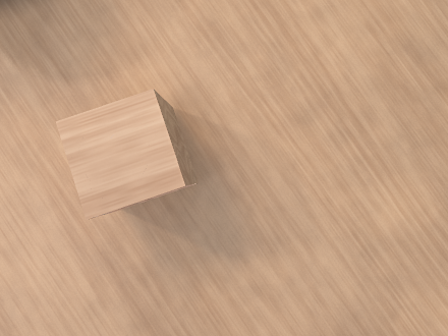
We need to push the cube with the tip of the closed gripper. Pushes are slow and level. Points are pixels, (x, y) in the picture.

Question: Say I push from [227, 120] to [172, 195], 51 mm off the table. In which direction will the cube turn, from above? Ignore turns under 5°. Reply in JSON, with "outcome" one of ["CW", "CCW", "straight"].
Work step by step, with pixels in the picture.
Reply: In the picture, it goes mostly down.
The center of mass is at [135, 156]. Projected to the push's height, it's at [127, 154].
The push's line passes right of the center of mass.
Pushing down, right of the center of mass, turns it clockwise.
Answer: {"outcome": "CW"}
